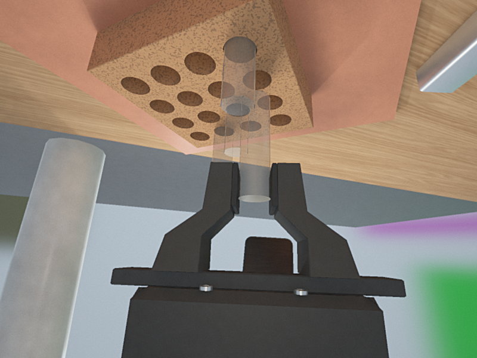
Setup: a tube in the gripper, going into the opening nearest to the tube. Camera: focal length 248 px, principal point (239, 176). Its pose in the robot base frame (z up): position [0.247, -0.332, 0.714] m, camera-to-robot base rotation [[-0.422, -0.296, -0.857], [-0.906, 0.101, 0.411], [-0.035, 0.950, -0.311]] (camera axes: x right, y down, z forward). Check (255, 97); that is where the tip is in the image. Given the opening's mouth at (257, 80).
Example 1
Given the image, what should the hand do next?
It's lined up and straight, so guide it straight in.

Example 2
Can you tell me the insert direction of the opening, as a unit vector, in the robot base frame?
[0.00, 0.00, -1.00]

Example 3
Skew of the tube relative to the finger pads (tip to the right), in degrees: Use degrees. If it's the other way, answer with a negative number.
0

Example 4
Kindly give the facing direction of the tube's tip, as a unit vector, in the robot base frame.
[0.00, 0.00, -1.00]

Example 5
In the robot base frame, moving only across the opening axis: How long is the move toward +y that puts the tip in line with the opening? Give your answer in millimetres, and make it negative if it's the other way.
0

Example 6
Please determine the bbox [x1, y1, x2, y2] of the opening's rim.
[242, 69, 271, 89]

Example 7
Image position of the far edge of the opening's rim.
(256, 89)

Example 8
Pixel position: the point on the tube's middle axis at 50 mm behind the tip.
(254, 194)

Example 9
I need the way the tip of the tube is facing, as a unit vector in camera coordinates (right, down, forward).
[0.03, -0.95, 0.31]

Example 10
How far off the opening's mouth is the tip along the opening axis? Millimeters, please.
11 mm

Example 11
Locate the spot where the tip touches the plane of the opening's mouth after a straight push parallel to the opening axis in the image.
(256, 80)
